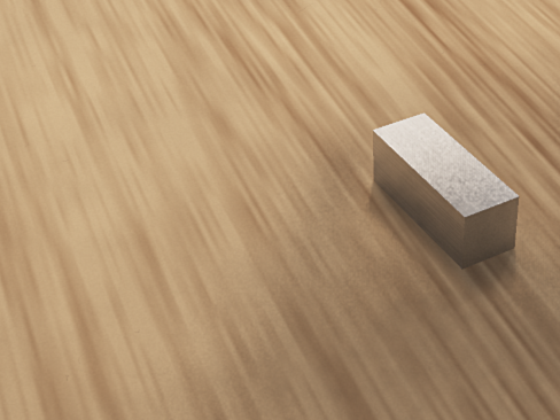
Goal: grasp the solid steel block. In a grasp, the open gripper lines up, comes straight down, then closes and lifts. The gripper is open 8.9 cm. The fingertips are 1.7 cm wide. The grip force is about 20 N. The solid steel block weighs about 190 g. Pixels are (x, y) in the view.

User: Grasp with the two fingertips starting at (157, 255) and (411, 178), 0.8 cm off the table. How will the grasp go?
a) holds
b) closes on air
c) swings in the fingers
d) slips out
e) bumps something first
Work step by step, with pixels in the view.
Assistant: Way in: a finger hits the solid steel block at (422, 160).
Answer: e
